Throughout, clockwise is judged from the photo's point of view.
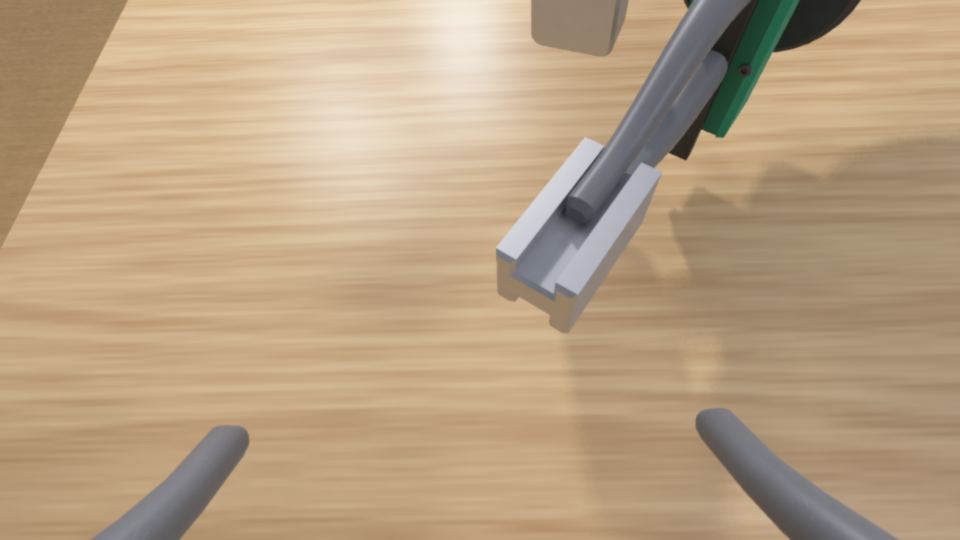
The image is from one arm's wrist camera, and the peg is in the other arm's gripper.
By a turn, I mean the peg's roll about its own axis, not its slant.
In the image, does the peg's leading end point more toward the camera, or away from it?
Toward
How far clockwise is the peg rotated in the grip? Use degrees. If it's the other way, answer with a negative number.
0
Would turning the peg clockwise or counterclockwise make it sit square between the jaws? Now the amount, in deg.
0°
